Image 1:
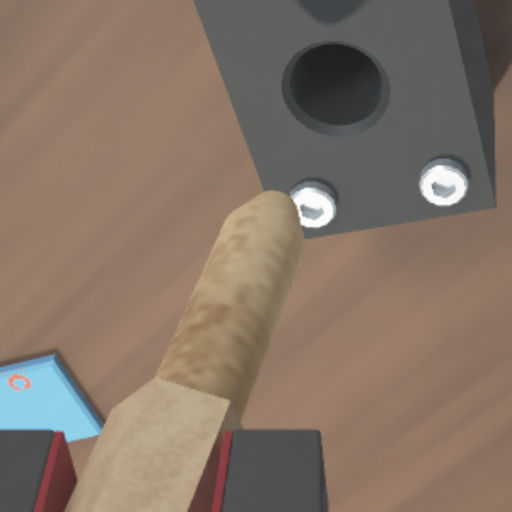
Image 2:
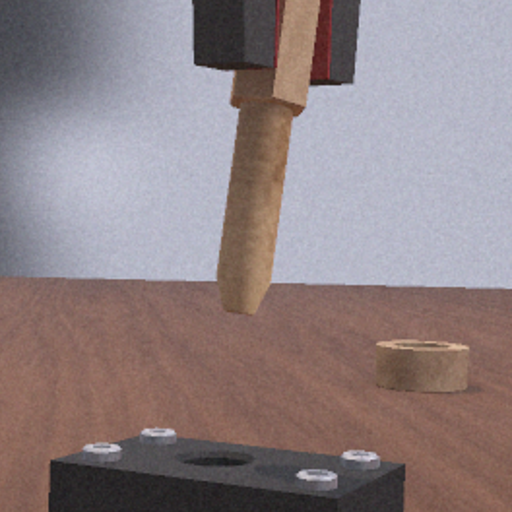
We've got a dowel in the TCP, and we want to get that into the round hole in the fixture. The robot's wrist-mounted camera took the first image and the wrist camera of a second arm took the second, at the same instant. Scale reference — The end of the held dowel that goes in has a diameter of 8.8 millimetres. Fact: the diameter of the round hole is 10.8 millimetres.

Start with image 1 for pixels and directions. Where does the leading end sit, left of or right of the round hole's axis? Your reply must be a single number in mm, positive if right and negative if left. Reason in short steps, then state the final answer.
Leading end at [276, 209], round hole at [336, 89]
Gap along the axis ≈ 22.3 mm
Pushed straight in, it lands at [293, 92]
Its miss has a component of 42.1 px left
Scale that way ≈ 8.69 px/mm
Offset = 42.1 / 8.69 = 4.8 mm
Answer: -4.8

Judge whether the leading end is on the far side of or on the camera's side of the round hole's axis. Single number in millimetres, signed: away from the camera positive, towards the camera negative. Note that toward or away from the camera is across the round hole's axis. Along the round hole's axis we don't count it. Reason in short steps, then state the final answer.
Image 1: leading end at [276, 209], round hole at [336, 89]
Image 2: leading end at [238, 313], round hole at [215, 458]
Let g be the gap along the axis, d the offset away from image 1's camera, and s the offset to the right in image 1
s ≈ -4.8 mm
In image 1 it looks 13.0 mm out along the axis: 0.54 g + 0.84 d + 0.02 s = 13.0
In image 2 it looks 22.7 mm out along the axis: 0.98 g + 0.15 d - 0.12 s = 22.7
Solving: g = 22.4 mm, d = 1.2 mm
Answer: 1.2

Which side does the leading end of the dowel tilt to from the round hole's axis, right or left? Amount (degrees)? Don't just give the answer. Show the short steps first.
Leading end at [276, 209]
30 mm back along its center line: [196, 402]
If it were straight, that would be at [248, 406]
The difference has a component of 52.1 px left
At about 10.93 px/mm, that's 52.1 / 10.93 = 4.8 mm
Its back end leans asin(4.8 / 30) = 9° that way, so its leading end points right
Answer: 9° right
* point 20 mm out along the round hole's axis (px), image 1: [324, 193]
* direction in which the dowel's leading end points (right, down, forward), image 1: [0.16, -0.74, 0.66]
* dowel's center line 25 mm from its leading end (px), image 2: [259, 159]
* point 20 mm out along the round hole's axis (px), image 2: [220, 329]
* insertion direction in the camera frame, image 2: [-0.03, 1.00, 0.00]
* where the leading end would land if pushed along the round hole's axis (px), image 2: [234, 453]
